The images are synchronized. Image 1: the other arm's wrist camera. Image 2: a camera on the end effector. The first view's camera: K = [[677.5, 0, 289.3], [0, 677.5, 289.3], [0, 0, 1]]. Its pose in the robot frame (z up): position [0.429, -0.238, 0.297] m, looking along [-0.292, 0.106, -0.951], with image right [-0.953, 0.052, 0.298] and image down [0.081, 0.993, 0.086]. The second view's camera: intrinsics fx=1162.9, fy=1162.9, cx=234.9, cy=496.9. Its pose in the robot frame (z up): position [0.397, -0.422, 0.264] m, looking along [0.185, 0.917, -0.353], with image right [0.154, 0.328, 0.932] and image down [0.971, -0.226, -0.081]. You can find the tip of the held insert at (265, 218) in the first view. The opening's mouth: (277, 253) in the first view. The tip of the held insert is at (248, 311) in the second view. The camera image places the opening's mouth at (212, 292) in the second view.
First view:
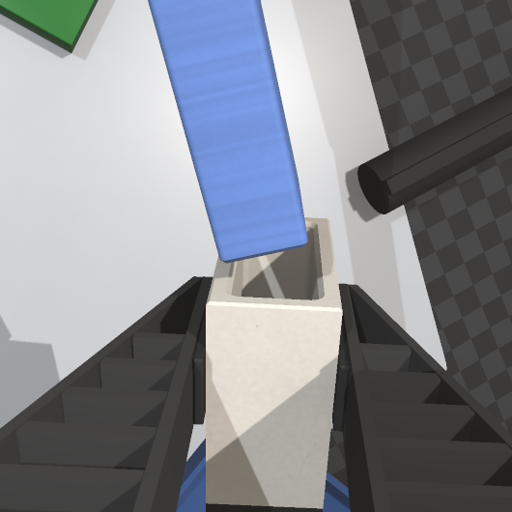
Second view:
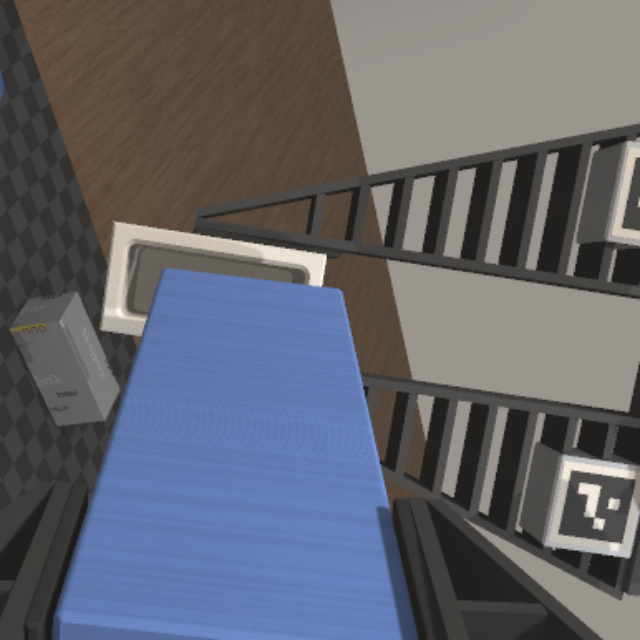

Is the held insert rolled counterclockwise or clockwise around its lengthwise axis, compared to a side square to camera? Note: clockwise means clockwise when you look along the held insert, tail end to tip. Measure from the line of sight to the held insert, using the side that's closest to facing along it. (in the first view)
clockwise

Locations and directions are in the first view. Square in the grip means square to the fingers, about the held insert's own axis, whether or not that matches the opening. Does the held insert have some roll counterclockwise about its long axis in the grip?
no

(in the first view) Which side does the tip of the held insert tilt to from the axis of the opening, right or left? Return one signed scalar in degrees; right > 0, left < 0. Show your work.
Tip at (265, 218)
20 mm back along its center line: (231, 78)
If it were straight, that would be at (271, 75)
The difference has a component of 39.4 px left
At about 7.55 px/mm, that's 39.4 / 7.55 = 5.2 mm
Its tail end leans asin(5.2 / 20) = 15° that way, so its tip points right
Answer: 15

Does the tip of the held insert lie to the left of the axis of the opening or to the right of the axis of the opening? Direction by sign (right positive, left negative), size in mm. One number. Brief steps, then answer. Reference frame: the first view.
Tip at (265, 218), opening at (277, 253)
Gap along the axis ≈ 8.0 mm
Pushed straight in, it lands at (262, 268)
Its miss has a component of 13.5 px left
Scale that way ≈ 6.48 px/mm
Offset = 13.5 / 6.48 = 2.1 mm
Answer: -2.1

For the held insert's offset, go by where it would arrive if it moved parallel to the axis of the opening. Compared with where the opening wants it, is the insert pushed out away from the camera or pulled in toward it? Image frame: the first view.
Pulled in

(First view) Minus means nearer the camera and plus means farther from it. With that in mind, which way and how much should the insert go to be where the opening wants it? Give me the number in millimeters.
+6.2 mm

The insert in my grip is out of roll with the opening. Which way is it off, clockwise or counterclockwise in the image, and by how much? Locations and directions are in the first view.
Counterclockwise, by 2°.

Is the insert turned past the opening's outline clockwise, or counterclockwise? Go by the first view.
counterclockwise
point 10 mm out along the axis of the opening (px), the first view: (280, 192)
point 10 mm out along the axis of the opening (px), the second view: (212, 293)
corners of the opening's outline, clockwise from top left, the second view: (129, 242), (306, 269), (295, 341), (119, 315)
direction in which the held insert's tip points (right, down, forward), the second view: [0.02, -0.43, 0.90]
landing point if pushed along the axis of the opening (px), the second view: (247, 309)

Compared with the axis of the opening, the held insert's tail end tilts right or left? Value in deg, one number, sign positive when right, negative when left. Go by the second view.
-2

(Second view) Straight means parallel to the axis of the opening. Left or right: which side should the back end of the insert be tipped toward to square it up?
Right
